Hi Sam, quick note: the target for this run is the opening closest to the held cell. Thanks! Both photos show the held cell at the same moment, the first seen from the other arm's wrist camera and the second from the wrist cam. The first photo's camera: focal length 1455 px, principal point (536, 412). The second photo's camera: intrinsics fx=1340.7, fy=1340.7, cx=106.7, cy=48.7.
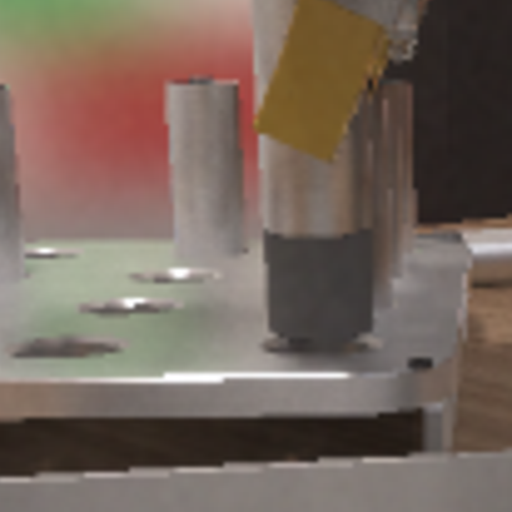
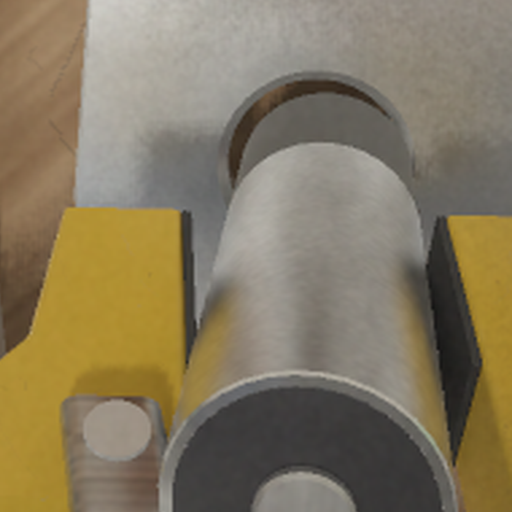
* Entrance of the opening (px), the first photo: (321, 344)
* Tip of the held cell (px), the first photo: (321, 328)
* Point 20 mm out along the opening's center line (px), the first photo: (317, 229)
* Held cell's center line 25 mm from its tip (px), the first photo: (315, 185)
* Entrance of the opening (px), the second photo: (315, 166)
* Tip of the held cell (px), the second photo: (326, 174)
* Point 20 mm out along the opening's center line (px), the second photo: (330, 231)
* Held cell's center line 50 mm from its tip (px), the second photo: (312, 394)
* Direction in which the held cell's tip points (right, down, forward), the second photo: [0.18, -0.23, 0.96]
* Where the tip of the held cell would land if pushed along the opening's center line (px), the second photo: (324, 166)
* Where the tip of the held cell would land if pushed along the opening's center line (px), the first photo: (322, 343)
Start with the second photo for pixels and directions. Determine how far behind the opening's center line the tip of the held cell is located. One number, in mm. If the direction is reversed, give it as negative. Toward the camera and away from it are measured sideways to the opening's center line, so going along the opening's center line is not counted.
0.3
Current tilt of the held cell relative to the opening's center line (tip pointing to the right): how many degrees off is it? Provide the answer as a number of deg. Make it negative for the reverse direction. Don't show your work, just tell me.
5
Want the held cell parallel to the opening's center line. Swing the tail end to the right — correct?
Yes
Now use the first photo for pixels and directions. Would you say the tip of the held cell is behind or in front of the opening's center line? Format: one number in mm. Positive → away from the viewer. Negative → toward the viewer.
1.0
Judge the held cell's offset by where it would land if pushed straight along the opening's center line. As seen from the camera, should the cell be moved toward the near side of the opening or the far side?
near
